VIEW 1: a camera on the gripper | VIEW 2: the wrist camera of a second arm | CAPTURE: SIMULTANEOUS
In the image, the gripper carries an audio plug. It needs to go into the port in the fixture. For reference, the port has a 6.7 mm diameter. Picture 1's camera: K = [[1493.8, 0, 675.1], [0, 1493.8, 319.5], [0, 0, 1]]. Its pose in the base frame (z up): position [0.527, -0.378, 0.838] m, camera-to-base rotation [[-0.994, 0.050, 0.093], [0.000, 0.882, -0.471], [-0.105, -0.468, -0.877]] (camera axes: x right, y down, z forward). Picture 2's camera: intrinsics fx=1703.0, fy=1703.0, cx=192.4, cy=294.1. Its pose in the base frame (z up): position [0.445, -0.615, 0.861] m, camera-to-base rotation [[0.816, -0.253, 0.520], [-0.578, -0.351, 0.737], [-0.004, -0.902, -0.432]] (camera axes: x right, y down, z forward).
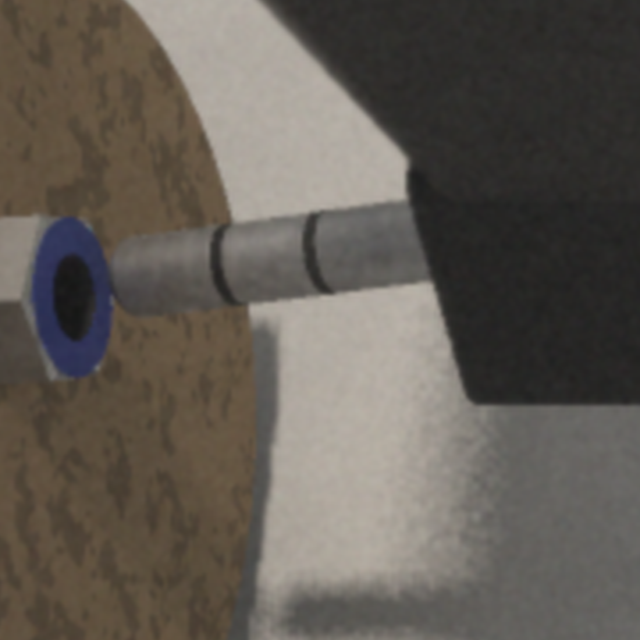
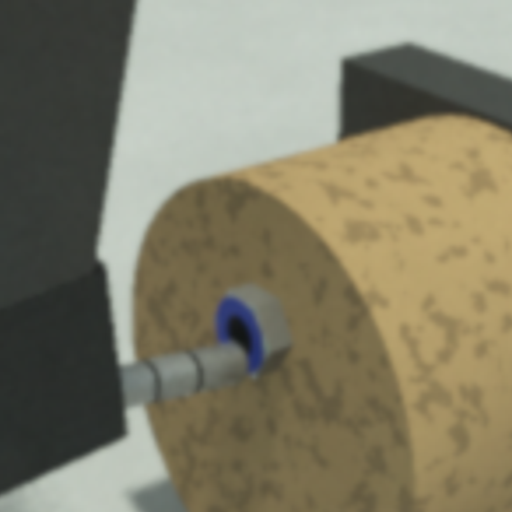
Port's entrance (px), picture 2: (239, 335)
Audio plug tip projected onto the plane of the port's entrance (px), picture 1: (97, 280)
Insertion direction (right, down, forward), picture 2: [0.82, -0.25, 0.52]
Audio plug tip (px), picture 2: (239, 362)
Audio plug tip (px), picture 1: (124, 279)
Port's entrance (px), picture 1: (74, 297)
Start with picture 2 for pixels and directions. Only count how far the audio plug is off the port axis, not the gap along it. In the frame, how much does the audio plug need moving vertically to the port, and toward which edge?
4 mm, toward the top edge
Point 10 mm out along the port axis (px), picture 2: (185, 353)
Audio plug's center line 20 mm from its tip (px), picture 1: (364, 247)
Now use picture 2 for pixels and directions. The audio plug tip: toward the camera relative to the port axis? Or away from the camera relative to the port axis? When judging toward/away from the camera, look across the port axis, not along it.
Toward
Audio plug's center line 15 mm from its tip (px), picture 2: (157, 379)
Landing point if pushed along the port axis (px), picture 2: (250, 358)
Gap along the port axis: 2 mm
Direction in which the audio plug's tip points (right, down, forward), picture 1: [-0.97, 0.11, 0.19]
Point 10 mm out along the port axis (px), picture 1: (202, 290)
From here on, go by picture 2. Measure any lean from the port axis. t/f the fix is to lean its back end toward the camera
false
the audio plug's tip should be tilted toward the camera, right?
yes
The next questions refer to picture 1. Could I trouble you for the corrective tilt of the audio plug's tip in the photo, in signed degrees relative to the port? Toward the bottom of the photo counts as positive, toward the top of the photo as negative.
-4°
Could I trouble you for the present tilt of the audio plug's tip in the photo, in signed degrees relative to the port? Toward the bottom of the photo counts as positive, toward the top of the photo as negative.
+4°
